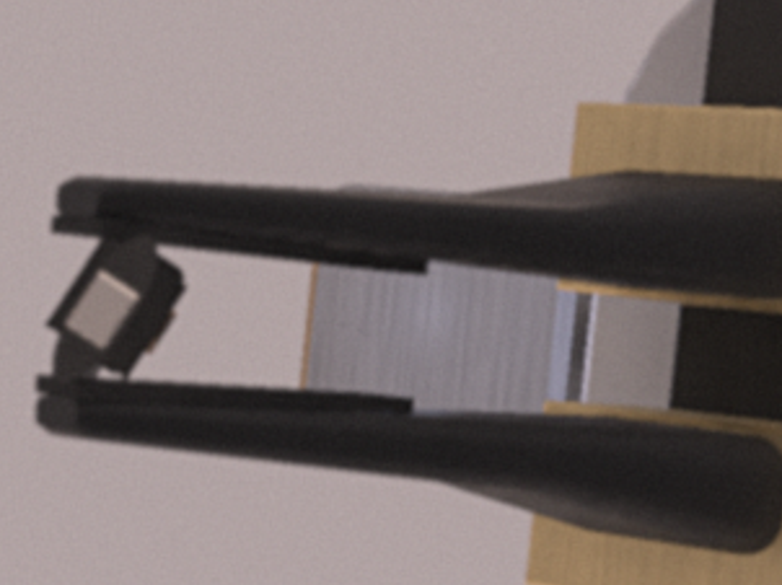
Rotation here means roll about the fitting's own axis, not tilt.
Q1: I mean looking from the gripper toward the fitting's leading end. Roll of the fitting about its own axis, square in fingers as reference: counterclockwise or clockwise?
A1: counterclockwise

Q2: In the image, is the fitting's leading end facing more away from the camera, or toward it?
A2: toward

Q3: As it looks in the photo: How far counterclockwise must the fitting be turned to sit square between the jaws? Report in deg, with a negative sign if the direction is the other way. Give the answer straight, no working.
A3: 27.6
